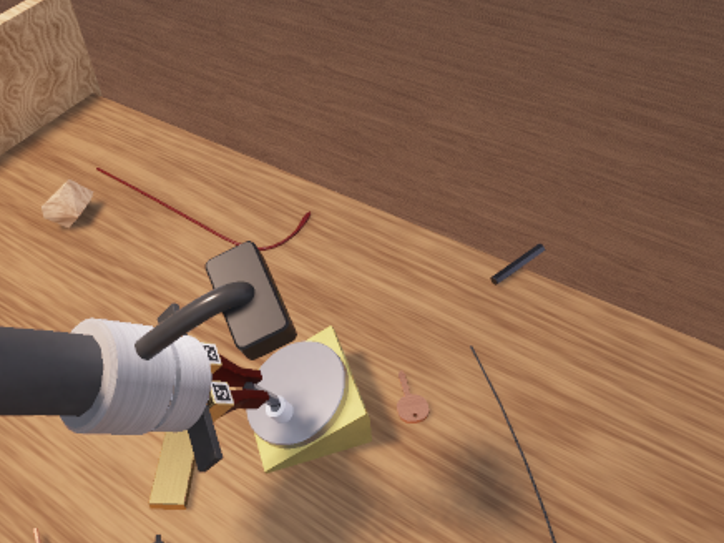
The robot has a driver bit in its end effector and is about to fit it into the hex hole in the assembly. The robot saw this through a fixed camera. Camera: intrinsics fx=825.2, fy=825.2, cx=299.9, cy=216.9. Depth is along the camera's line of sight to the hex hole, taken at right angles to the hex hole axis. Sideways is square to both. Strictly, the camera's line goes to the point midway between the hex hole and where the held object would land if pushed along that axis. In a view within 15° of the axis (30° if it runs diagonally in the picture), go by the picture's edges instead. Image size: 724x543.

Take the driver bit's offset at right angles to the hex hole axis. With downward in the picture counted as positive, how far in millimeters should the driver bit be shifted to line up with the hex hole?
+2.4 mm
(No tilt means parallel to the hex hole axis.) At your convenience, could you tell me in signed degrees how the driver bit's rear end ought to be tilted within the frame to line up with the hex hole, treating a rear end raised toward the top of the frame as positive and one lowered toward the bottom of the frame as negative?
+4°
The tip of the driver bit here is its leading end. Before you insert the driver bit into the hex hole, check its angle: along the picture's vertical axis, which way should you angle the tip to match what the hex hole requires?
Down
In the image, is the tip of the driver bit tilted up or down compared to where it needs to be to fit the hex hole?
up
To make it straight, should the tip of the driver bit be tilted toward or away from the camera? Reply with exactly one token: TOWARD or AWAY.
TOWARD
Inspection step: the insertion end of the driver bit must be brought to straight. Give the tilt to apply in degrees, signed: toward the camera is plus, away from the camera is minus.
23°
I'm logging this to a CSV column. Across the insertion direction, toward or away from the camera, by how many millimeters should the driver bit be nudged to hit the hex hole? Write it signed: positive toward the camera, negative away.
2.7
